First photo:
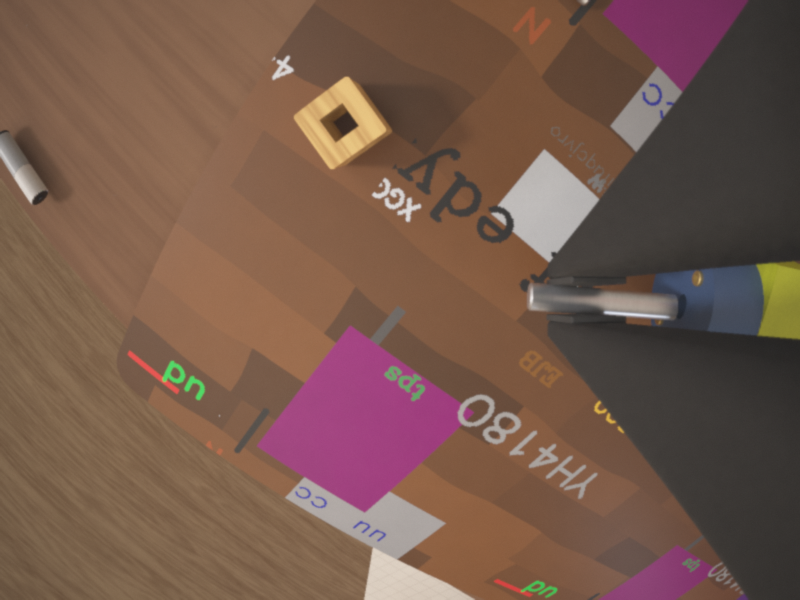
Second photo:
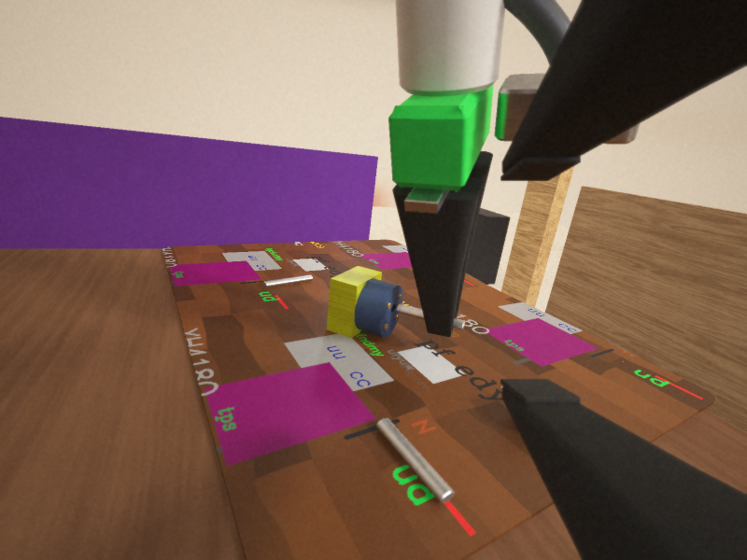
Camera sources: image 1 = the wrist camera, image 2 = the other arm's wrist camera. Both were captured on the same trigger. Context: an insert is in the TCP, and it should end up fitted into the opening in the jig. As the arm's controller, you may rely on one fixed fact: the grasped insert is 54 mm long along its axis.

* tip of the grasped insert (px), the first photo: [674, 307]
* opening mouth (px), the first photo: [681, 306]
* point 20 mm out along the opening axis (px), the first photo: [632, 300]
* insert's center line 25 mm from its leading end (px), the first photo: [612, 302]
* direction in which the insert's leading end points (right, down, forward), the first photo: [1.00, 0.07, -0.05]
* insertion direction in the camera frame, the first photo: [0.99, 0.10, -0.05]
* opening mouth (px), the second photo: [393, 308]
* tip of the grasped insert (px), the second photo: [397, 307]
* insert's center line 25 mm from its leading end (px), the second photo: [427, 315]
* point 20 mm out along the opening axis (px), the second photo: [416, 315]
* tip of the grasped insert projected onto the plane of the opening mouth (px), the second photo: [393, 306]
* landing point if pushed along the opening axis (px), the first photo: [683, 308]

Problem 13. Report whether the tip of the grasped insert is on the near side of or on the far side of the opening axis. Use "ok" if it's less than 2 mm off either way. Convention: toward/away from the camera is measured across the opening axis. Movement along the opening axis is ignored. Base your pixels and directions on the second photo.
ok

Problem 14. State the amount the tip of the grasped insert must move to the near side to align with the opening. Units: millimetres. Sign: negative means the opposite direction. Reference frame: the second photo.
-1

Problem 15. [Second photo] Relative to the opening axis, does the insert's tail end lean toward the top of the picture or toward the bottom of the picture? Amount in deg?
1.3° up

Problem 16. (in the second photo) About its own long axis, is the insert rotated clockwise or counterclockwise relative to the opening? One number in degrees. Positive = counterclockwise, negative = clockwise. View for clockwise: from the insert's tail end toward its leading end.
+20.3

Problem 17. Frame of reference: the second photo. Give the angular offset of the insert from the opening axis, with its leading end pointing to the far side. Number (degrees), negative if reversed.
-1.2

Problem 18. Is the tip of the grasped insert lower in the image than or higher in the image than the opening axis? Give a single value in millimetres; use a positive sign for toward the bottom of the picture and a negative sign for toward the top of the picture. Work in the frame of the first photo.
+1
